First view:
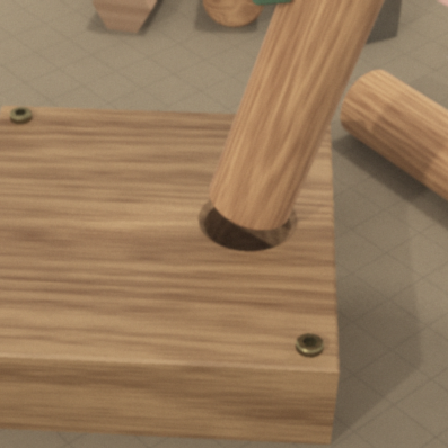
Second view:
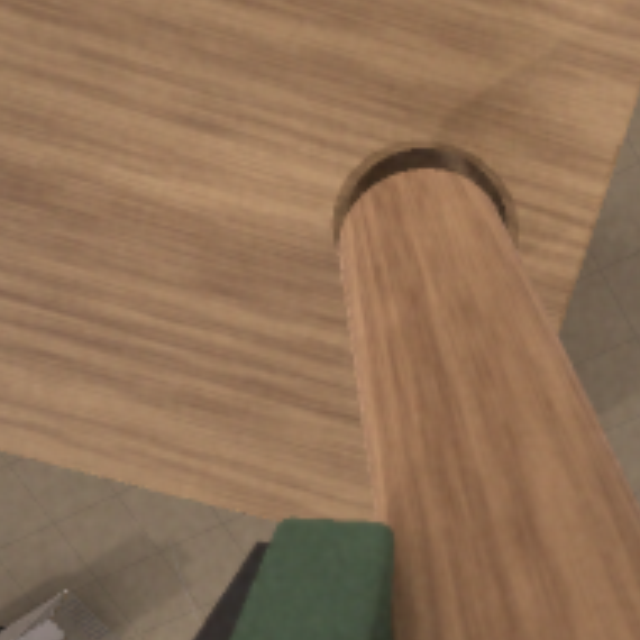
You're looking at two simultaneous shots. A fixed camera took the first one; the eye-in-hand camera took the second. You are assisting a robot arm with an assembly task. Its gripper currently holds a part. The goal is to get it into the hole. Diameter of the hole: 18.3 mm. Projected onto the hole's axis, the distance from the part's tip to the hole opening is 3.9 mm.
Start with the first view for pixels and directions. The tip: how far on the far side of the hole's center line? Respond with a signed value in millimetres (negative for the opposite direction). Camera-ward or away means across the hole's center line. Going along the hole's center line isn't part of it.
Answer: 0.2

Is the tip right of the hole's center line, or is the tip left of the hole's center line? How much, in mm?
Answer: 0.0 mm

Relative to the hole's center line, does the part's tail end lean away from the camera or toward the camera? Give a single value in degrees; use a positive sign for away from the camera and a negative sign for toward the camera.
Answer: -1
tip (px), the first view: (248, 204)
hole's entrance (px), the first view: (247, 219)
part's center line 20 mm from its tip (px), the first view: (278, 128)
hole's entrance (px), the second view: (425, 229)
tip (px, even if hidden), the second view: (421, 240)
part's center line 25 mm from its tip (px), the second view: (459, 367)
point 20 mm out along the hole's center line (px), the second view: (399, 307)
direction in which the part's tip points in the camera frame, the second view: [-0.24, -0.38, 0.90]
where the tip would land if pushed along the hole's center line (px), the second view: (425, 227)
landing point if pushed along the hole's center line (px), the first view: (247, 218)
